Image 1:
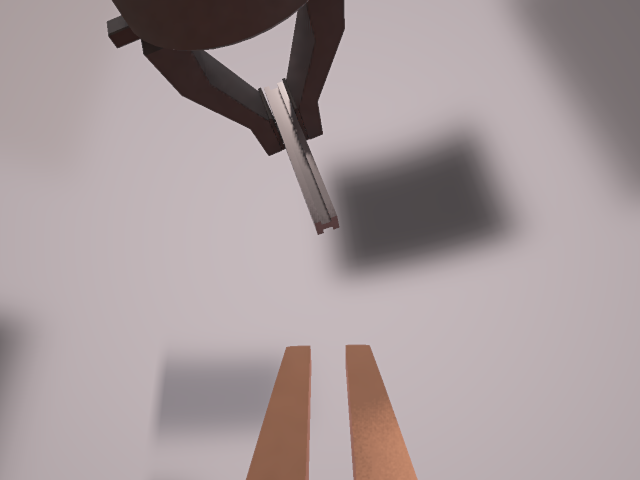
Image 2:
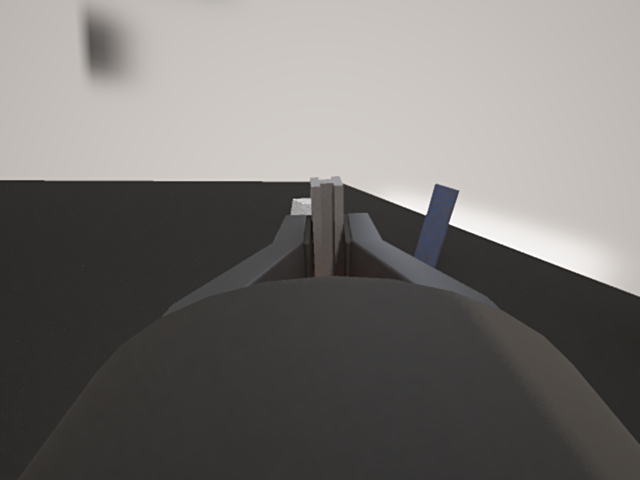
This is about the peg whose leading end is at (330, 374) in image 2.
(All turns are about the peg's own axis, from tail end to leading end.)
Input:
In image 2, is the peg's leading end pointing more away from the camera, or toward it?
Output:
away
